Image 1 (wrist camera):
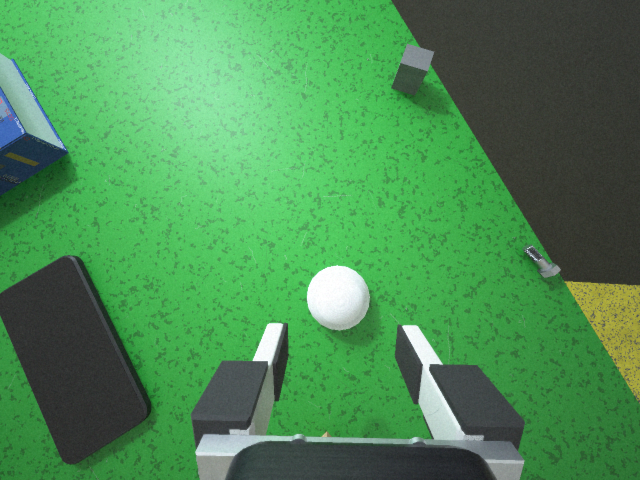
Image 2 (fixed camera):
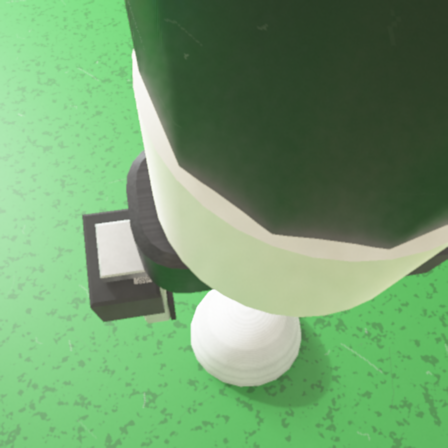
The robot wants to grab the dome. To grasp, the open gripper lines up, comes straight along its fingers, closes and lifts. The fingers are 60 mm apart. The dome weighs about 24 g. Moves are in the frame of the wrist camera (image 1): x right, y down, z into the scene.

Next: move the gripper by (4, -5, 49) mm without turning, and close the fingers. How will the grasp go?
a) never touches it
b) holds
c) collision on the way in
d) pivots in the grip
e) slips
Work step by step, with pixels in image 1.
Open fingertips: (302, 306) and (380, 307)
Their height above the table: 23 mm
Way in: clear.
The fingers overlap it by 4 mm from their tips.
They meet a corner or a slope.
That's too steep for friction to hold.
Answer: e

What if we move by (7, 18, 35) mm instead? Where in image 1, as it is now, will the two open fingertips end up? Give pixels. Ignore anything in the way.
(304, 344) and (389, 345)

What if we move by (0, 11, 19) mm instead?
(292, 343) and (386, 345)

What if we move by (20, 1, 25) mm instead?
(324, 325) and (414, 326)

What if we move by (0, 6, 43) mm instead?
(296, 322) and (377, 323)

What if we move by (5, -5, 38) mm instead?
(302, 309) and (385, 310)

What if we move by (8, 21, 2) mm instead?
(302, 372) and (408, 374)

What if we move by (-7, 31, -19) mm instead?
(268, 421) and (393, 424)

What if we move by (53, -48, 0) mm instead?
(383, 254) and (491, 255)
